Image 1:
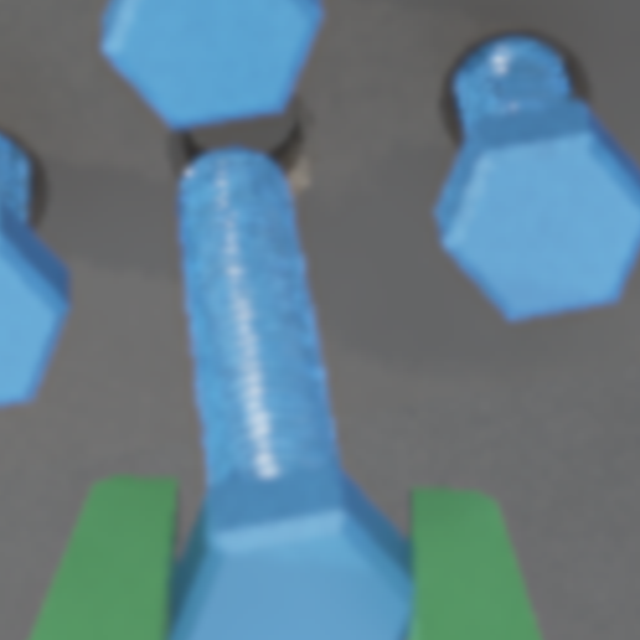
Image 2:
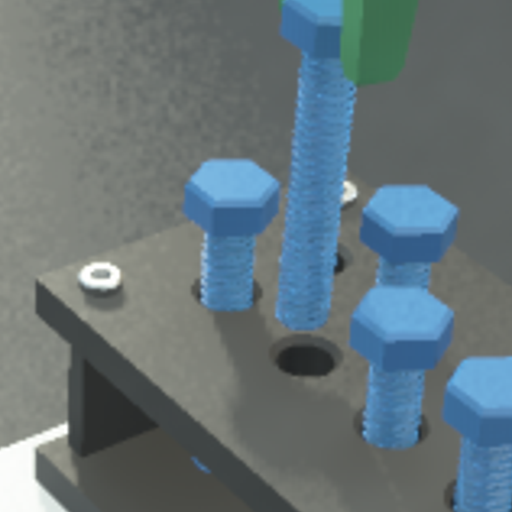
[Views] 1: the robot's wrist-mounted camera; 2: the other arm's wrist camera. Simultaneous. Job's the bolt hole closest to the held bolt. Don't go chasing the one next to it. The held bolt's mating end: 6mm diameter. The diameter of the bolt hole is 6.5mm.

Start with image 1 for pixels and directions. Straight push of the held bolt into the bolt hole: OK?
No. Shift the held bolt 0.8 mm right. Then slide it straight in.

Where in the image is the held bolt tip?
[232, 196]

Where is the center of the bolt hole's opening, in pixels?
[244, 146]

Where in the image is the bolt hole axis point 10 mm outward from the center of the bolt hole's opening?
[252, 234]

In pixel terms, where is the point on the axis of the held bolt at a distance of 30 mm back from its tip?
[279, 501]

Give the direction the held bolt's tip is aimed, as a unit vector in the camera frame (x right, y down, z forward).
[-0.08, -0.26, 0.96]

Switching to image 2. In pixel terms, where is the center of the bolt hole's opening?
[305, 355]

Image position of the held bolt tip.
[301, 316]

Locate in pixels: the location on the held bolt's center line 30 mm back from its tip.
[327, 81]

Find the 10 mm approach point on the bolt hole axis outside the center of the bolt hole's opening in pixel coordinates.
[311, 281]

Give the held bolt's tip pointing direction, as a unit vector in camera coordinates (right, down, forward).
[-0.05, 0.82, 0.58]

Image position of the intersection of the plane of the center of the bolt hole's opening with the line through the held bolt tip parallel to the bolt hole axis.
[298, 352]

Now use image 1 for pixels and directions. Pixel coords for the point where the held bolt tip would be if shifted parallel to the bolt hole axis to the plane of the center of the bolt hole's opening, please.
[229, 154]
